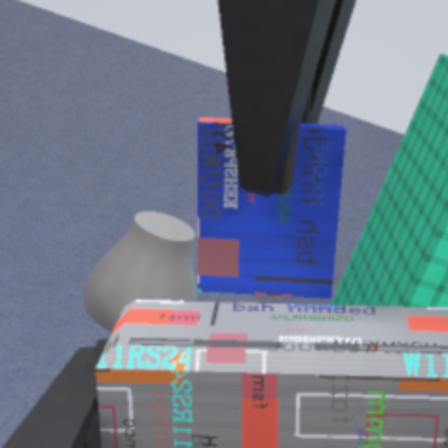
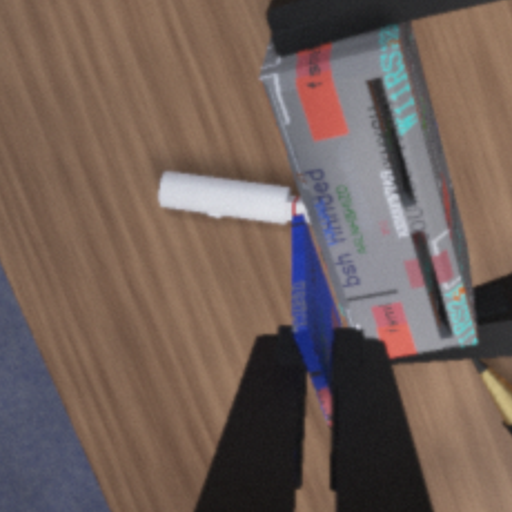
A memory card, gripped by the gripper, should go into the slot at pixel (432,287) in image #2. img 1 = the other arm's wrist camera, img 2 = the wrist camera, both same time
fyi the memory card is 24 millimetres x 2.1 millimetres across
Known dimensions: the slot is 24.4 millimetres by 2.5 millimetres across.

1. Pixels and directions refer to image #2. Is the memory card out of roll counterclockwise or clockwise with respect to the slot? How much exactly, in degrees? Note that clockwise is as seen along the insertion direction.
0°
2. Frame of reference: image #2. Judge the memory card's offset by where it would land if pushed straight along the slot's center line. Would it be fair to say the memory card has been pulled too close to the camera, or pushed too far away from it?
pulled
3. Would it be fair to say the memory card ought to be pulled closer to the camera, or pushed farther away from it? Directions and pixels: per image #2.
pushed
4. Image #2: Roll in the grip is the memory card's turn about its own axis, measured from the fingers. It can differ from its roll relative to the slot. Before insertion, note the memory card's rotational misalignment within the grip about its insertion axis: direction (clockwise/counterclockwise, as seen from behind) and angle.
Counterclockwise, 17°
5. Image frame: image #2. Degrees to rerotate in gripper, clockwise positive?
+17°
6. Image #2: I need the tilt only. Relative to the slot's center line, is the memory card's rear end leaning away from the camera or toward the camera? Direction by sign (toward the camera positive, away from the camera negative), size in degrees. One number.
4
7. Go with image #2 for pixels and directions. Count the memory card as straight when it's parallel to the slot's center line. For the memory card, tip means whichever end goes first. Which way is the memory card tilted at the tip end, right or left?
Left
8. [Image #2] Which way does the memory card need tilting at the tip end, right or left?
Right
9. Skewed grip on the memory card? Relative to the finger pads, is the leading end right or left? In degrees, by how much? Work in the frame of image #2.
left, 3°
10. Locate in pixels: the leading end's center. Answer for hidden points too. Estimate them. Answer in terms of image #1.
(264, 292)
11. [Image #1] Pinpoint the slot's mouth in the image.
(205, 343)
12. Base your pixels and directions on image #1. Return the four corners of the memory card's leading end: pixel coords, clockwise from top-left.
(199, 286), (331, 293), (331, 299), (197, 292)
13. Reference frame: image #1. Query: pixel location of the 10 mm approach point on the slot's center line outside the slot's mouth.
(204, 285)
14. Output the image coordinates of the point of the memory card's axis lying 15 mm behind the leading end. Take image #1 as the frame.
(267, 217)
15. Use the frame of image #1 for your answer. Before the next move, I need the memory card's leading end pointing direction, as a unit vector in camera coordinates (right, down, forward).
[-0.04, 0.88, 0.48]
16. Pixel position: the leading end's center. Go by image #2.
(317, 269)
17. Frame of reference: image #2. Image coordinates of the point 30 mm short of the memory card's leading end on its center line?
(322, 383)
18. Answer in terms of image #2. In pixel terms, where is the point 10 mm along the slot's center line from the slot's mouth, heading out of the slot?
(434, 324)
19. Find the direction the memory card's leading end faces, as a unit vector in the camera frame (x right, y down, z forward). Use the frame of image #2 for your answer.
[0.00, -0.50, 0.87]
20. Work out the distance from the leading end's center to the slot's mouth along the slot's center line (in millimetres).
1 mm
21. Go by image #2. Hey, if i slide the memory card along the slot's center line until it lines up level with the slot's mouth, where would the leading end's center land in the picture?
(317, 267)
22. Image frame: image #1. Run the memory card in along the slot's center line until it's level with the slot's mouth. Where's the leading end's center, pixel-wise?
(264, 295)
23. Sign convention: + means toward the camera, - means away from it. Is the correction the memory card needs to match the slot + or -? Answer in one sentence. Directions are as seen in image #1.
The correction is +.
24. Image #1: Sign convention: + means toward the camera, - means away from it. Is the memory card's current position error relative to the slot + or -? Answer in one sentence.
The error is -.
